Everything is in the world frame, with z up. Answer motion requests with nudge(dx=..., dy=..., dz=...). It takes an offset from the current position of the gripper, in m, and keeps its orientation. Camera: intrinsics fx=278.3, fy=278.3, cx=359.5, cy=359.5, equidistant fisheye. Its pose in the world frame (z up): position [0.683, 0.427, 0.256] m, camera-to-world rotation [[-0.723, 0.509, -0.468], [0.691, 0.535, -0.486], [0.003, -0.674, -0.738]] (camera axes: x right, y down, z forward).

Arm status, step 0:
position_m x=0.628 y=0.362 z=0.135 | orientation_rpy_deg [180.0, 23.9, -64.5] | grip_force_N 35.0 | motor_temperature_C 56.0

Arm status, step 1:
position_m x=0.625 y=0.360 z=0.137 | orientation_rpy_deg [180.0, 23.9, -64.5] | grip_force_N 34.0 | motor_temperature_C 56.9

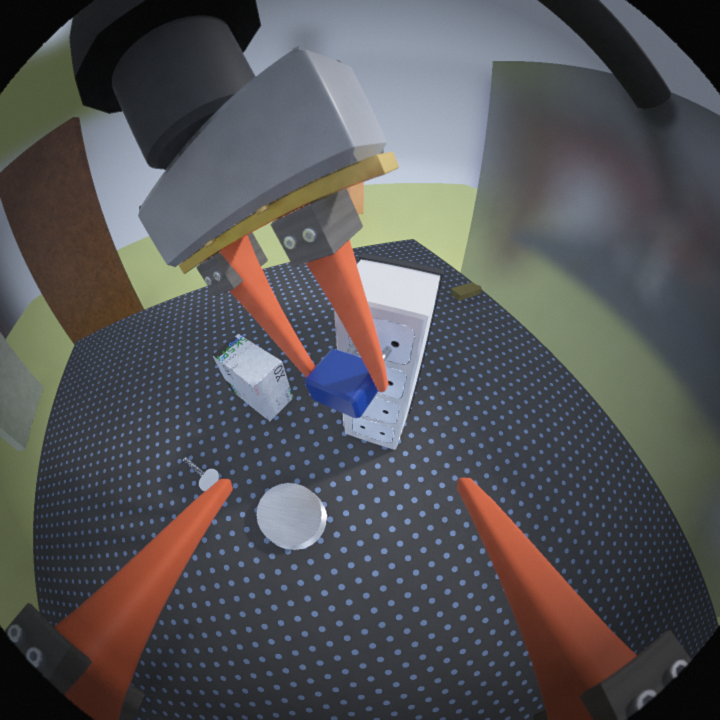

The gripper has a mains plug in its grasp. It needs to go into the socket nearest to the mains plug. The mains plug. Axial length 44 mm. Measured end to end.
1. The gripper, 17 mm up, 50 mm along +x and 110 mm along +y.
nudge(dx=0.050, dy=0.110, dz=0.017)

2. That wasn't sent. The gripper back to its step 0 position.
nudge(dx=0.003, dy=0.002, dz=-0.002)

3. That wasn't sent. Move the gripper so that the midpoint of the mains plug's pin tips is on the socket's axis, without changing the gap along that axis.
nudge(dx=-0.001, dy=0.001, dz=-0.002)
